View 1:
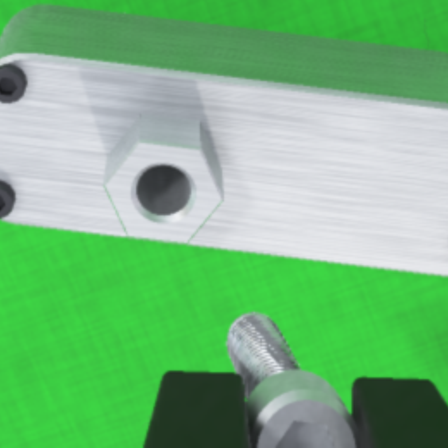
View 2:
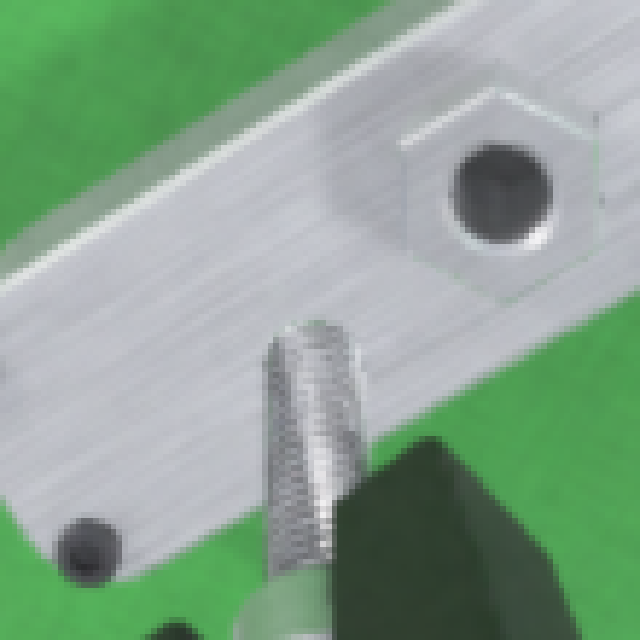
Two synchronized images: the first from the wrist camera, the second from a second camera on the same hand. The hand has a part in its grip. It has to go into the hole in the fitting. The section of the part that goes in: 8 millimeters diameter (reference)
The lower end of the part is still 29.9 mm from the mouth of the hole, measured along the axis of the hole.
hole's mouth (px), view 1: (163, 193)
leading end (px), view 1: (253, 340)
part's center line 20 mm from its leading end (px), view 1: (279, 396)
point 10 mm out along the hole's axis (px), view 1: (162, 225)
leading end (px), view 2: (312, 357)
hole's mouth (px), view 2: (500, 197)
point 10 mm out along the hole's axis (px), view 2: (496, 231)
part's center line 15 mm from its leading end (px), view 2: (318, 489)
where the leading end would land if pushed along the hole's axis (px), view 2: (350, 238)
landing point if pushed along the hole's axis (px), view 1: (241, 223)
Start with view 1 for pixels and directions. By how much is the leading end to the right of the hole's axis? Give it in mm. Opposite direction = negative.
+13
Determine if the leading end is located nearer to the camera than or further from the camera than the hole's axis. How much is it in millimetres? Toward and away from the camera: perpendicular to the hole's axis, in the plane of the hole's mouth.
6 mm further
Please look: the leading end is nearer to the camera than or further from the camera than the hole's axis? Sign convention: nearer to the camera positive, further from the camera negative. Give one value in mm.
-6
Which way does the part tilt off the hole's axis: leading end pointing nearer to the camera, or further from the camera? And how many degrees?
19 degrees further
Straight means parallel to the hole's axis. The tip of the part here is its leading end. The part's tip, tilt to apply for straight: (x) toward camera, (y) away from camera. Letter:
x
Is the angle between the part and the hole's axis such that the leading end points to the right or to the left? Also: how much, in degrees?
6 degrees left
